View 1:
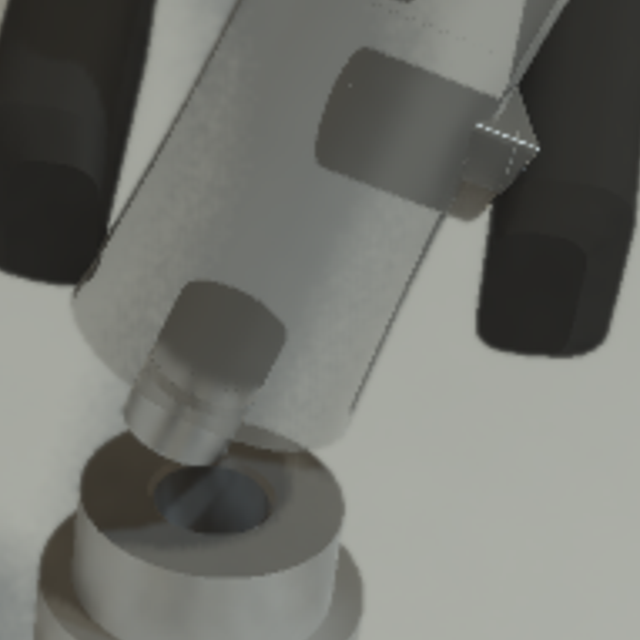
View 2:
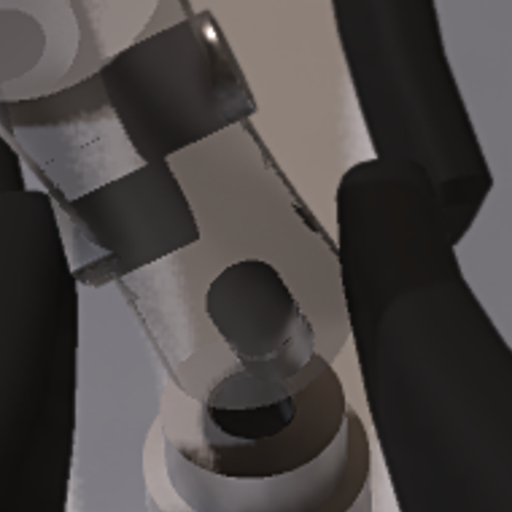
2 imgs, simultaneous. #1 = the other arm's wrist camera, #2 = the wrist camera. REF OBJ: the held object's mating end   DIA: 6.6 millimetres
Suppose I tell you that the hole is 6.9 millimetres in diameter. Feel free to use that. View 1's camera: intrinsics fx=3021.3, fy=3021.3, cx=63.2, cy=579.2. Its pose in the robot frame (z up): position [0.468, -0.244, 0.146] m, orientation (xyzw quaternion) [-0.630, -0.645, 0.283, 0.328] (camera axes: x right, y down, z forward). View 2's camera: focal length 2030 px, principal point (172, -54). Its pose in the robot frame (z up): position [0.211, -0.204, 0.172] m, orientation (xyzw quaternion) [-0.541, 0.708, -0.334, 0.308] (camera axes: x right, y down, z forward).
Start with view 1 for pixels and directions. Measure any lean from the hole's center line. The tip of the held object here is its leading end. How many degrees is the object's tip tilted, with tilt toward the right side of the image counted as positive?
-19°
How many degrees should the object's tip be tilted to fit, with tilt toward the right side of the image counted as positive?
19°
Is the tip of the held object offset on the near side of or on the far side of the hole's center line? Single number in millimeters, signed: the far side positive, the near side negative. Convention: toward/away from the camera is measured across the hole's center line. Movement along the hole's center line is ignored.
-1
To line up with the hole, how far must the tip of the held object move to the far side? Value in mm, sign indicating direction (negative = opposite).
1
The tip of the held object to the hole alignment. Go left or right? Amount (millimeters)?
right, 3 mm
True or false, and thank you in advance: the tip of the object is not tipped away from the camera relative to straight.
True
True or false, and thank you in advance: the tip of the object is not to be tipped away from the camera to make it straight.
False
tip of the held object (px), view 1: (172, 432)
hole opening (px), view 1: (212, 495)
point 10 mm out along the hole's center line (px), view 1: (229, 355)
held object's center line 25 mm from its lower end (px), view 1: (364, 63)
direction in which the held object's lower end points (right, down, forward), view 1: [-0.39, 0.77, 0.51]
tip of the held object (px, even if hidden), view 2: (278, 348)
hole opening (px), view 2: (252, 404)
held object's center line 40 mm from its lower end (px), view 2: (87, 57)
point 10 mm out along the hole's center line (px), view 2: (246, 322)
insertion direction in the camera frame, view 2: [0.07, 0.81, 0.59]
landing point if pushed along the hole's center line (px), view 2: (281, 389)
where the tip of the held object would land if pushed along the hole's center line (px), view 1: (165, 502)
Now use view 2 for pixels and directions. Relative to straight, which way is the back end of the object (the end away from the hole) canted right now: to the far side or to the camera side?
Camera side
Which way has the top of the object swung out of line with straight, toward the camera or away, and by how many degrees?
Toward the camera, 9°
